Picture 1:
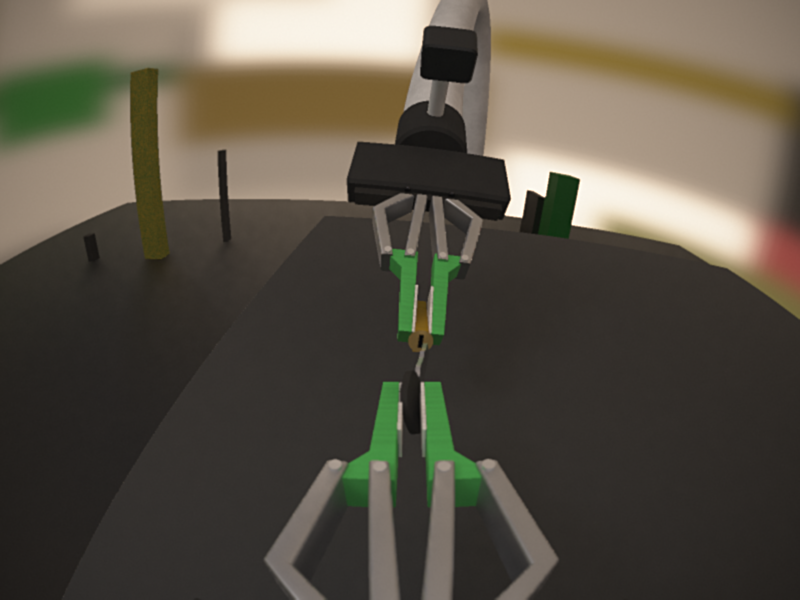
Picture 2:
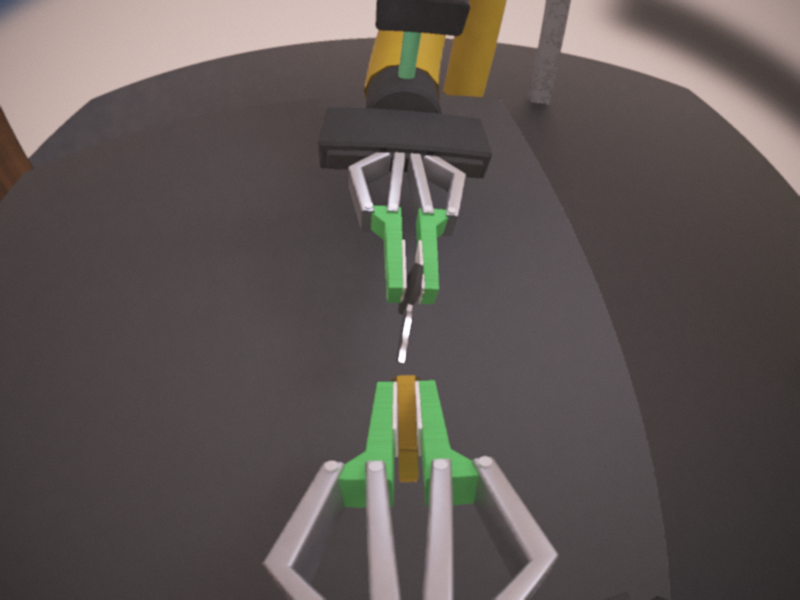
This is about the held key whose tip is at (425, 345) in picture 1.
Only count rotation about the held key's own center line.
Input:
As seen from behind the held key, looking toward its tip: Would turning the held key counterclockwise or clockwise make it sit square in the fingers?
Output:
clockwise

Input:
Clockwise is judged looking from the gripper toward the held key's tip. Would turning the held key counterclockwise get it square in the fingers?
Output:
no

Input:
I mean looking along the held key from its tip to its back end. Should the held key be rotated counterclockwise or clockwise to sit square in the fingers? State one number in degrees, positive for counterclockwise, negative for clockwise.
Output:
+15
